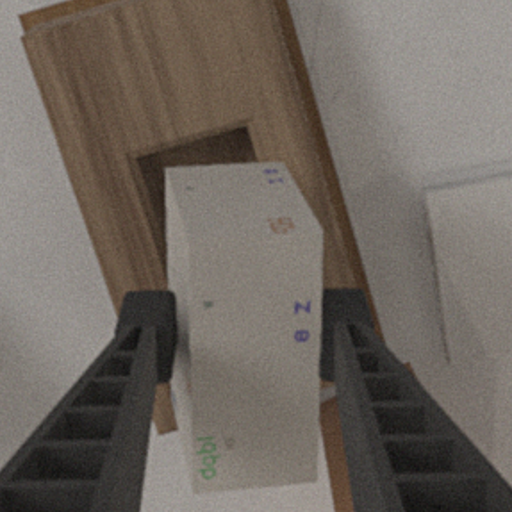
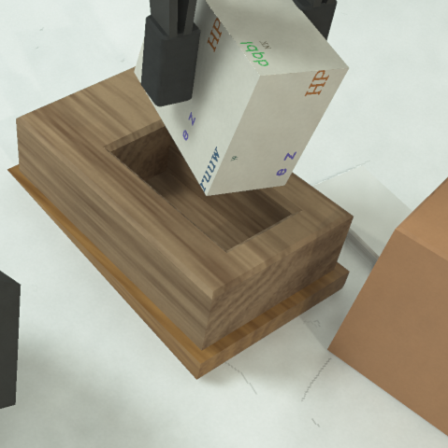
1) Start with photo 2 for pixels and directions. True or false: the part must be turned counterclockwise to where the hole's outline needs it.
True

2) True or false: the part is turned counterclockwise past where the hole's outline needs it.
False

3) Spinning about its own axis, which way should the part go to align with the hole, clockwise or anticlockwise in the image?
It should go anticlockwise.

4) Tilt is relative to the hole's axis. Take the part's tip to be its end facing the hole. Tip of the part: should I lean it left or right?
Right.

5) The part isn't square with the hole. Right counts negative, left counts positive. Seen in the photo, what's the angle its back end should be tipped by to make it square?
11°

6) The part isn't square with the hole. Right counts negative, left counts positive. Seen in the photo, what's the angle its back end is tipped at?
-11°
